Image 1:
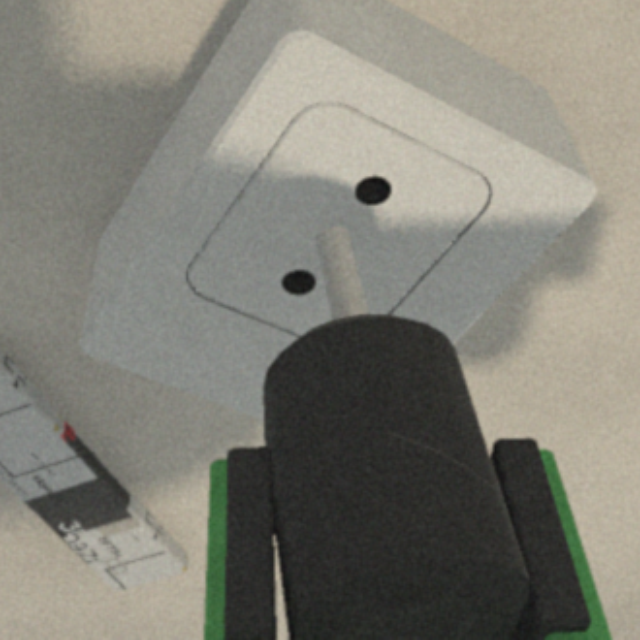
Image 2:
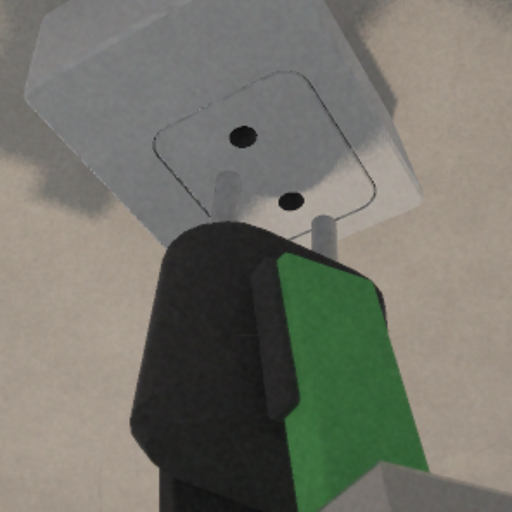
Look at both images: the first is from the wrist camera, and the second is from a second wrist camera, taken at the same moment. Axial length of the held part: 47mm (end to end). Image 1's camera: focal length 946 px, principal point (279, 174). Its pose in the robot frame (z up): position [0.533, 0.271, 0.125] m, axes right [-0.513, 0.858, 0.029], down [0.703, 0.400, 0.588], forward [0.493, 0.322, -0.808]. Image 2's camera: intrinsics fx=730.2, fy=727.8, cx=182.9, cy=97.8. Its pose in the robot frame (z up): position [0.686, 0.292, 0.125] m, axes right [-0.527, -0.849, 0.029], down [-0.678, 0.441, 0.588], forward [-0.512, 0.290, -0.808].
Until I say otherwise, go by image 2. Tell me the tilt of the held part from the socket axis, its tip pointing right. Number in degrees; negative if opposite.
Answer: 9.5
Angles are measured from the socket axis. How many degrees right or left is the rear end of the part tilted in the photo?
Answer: 9.5° left.
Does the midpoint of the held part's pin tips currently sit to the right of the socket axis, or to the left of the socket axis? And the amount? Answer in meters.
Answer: 0.001 m right
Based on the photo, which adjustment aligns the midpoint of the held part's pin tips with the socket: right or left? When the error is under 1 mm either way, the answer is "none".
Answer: none
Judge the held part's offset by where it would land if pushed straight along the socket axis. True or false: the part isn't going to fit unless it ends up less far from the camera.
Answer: False
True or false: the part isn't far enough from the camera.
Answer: True
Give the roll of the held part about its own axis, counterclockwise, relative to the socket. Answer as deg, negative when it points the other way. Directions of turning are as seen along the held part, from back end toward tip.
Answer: 31.7
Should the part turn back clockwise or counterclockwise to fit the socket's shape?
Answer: clockwise
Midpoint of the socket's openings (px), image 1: (334, 238)
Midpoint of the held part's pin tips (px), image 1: (329, 285)
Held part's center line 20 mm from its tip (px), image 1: (358, 417)
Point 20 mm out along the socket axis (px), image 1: (347, 344)
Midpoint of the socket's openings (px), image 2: (268, 170)
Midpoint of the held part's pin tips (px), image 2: (277, 199)
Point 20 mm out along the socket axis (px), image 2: (283, 252)
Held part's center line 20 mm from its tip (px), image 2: (272, 293)
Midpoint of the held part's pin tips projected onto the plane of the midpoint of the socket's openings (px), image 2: (270, 165)
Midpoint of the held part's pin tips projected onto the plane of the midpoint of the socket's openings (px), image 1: (325, 240)
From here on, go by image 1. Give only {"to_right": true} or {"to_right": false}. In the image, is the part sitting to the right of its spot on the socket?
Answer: {"to_right": false}
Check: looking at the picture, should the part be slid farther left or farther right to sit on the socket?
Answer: Farther right
